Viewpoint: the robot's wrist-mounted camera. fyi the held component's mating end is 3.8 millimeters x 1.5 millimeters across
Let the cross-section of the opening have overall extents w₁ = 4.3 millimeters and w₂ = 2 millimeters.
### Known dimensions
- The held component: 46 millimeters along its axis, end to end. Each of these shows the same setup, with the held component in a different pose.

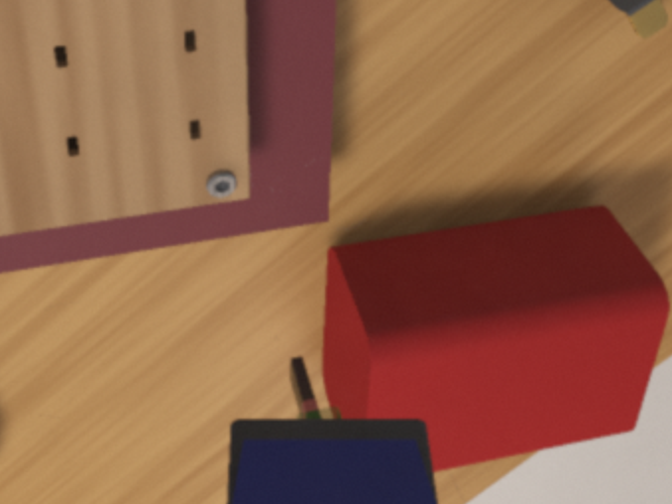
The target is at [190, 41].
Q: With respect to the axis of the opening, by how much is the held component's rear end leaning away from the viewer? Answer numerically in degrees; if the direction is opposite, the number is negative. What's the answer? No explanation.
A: 0

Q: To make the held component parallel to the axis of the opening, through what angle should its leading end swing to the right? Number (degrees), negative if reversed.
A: 0

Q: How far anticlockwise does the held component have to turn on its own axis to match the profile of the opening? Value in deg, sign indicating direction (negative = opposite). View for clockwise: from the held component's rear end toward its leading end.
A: 0

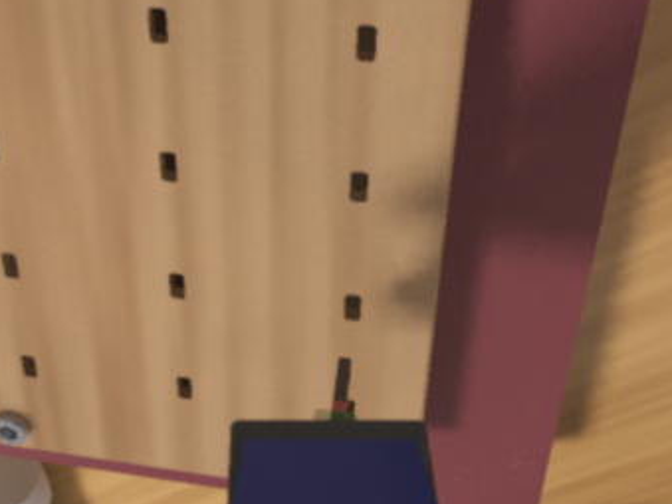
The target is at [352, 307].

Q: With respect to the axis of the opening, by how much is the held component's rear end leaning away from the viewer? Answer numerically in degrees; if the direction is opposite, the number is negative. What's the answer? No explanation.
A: 0

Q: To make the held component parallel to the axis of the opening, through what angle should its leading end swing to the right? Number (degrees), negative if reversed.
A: 0

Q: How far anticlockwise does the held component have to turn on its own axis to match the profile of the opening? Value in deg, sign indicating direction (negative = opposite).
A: 0

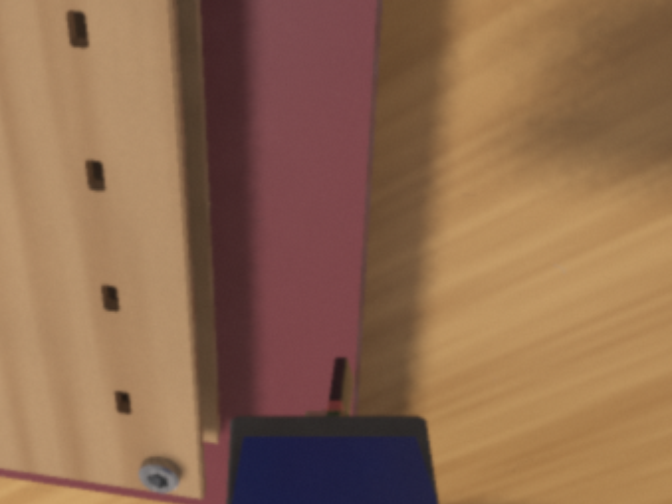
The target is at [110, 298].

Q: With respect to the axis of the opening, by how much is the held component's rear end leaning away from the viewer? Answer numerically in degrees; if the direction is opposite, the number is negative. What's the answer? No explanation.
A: 0

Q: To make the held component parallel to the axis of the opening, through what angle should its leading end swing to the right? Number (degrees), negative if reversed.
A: 0

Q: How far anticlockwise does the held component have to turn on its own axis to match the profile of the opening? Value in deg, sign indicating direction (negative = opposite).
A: -15

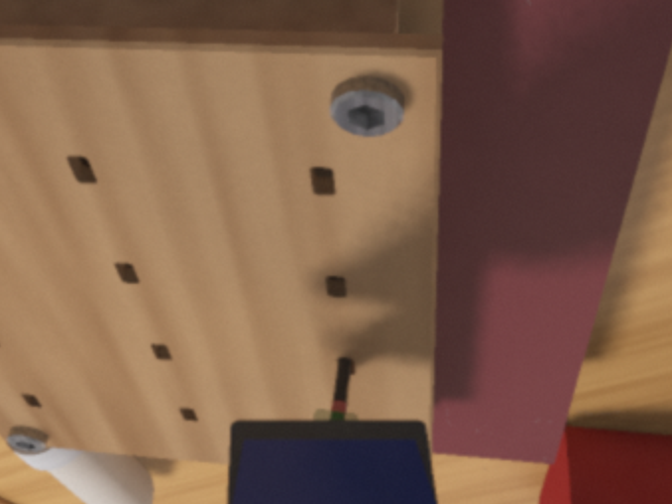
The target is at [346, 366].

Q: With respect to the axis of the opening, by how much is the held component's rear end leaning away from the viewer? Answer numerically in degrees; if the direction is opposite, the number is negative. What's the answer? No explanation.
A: -17

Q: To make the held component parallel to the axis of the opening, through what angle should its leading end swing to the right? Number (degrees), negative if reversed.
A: -2

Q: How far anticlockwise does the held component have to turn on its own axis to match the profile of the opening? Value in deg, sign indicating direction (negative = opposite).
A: 4

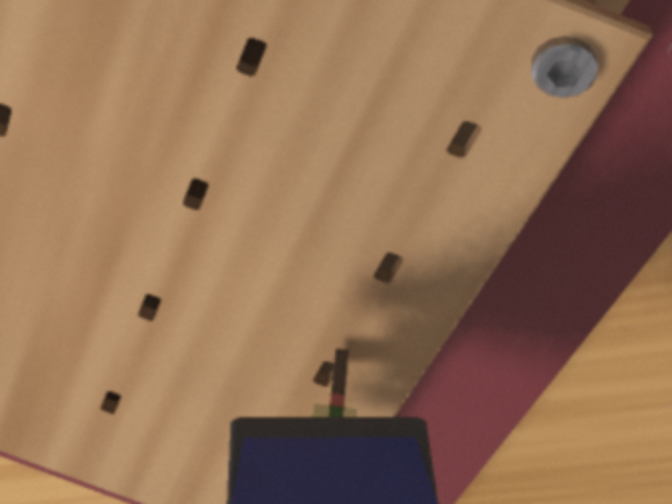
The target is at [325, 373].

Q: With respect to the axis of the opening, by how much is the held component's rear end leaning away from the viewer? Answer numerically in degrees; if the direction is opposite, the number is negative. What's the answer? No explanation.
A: 3

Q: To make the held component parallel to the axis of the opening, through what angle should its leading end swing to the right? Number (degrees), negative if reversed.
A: 2

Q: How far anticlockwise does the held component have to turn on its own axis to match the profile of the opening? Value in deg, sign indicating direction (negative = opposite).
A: -19

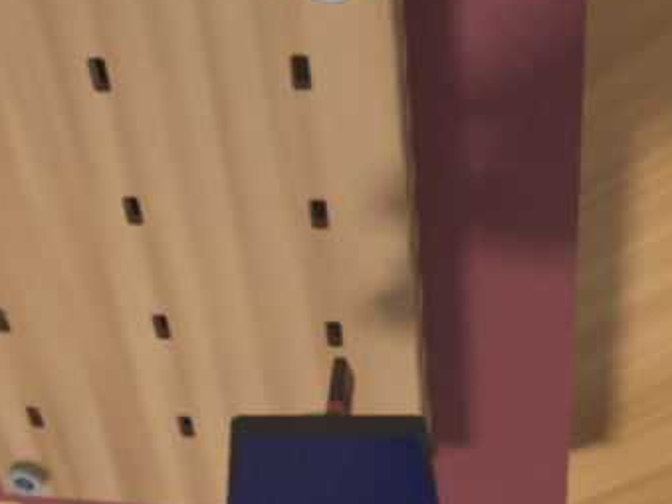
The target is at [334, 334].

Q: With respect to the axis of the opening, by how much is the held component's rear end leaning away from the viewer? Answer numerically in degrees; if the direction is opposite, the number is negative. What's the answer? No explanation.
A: 0

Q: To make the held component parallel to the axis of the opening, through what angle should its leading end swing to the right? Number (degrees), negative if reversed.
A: 0

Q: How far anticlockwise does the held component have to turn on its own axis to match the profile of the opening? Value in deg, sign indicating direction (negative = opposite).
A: -14

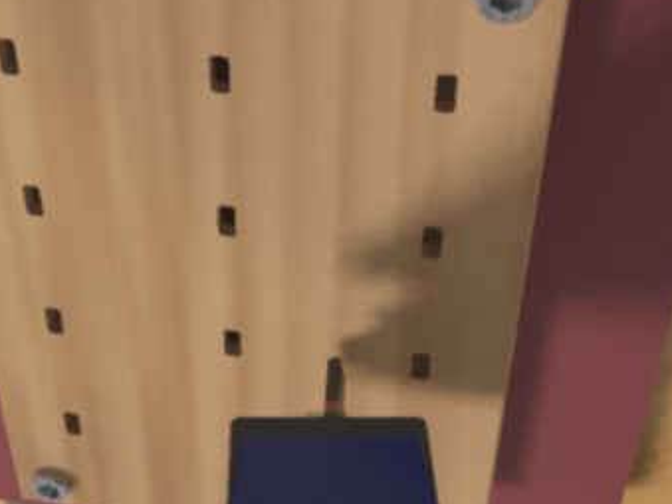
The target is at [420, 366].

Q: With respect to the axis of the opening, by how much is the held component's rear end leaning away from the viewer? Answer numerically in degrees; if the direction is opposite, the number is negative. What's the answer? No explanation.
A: -1

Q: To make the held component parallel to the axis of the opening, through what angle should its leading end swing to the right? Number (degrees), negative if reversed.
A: 4

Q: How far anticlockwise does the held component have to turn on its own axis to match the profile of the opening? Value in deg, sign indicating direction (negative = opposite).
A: -11

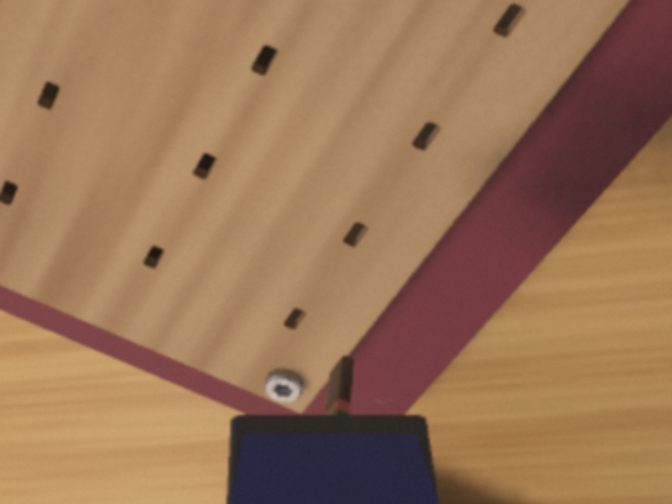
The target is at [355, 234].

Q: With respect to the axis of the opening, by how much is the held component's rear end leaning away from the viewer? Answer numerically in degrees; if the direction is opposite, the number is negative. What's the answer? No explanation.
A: 0

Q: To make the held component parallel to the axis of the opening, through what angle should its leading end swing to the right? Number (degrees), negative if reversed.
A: 0

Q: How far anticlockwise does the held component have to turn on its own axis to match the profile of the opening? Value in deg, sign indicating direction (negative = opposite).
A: 0
